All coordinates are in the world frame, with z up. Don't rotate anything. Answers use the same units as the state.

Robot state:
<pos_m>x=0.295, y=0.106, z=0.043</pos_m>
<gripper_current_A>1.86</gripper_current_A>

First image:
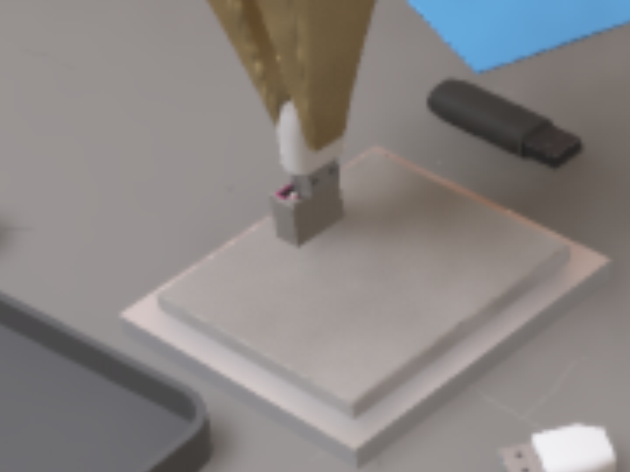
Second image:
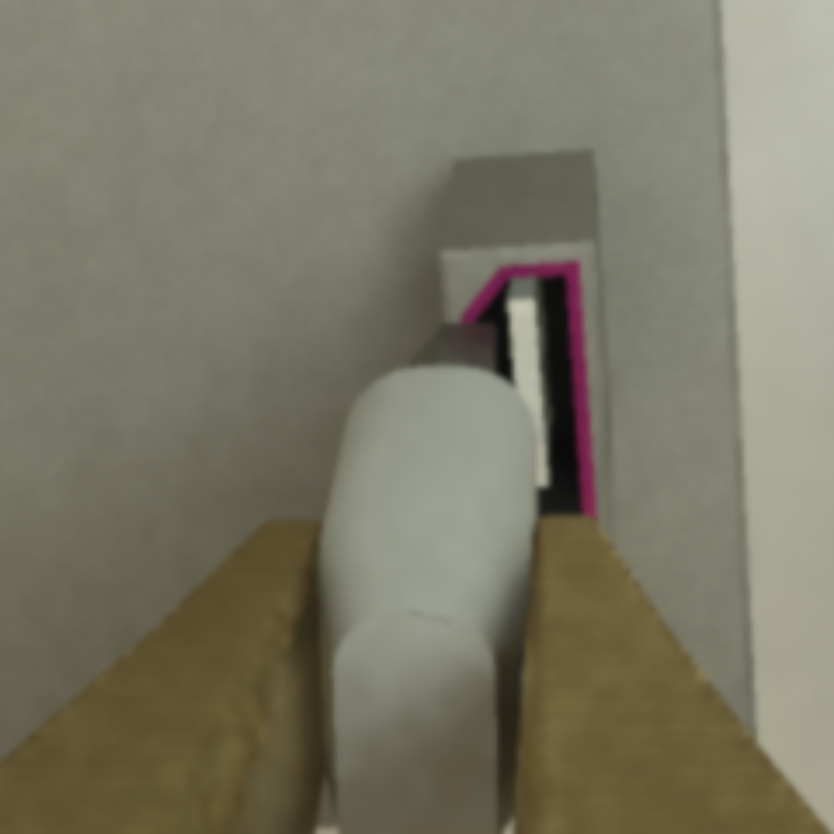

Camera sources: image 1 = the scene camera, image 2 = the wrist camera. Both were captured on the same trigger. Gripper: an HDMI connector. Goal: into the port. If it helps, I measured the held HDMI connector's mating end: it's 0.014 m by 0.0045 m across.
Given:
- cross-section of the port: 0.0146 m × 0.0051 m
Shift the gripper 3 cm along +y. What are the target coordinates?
x=0.295, y=0.136, z=0.043
